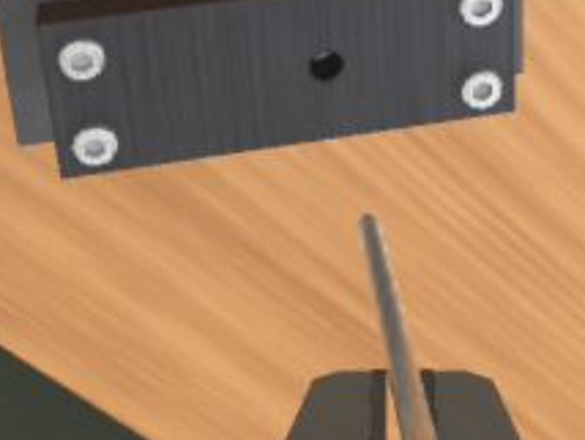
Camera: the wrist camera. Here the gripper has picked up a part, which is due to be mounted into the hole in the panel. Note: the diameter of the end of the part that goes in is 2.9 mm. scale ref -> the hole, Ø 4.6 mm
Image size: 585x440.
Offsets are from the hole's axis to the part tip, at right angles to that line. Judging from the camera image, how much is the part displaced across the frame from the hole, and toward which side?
0.7 mm toward the left
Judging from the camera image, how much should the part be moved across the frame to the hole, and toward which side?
0.7 mm toward the right
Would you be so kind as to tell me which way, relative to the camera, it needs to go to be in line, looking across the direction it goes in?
Toward the camera
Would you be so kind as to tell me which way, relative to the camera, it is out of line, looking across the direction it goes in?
Away from the camera
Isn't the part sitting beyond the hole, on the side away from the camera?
Yes
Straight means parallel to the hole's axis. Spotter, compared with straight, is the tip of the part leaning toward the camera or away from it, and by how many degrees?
Away from the camera, 17°
